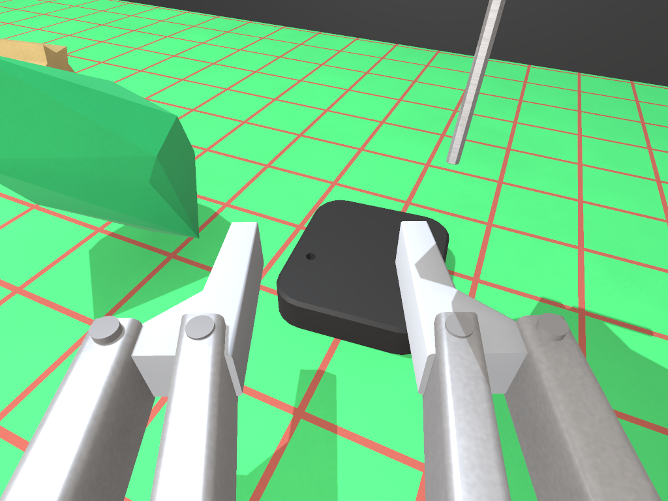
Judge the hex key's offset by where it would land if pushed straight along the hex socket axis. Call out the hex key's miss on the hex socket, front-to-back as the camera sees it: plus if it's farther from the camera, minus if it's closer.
-7.9 mm
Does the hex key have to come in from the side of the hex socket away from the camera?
No
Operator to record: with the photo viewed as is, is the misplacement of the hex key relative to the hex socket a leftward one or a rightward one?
Rightward
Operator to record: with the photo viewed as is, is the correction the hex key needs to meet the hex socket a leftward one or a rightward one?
Leftward
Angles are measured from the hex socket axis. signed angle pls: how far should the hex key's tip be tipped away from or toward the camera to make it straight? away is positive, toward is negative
+14°
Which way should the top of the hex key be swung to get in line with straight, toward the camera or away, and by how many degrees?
Toward the camera, 14°
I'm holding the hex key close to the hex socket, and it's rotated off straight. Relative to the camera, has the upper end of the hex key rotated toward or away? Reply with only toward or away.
away
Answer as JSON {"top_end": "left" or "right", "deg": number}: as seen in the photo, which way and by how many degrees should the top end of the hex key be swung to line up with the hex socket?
{"top_end": "left", "deg": 4}
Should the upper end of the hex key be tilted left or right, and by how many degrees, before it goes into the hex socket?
Left, 4 degrees
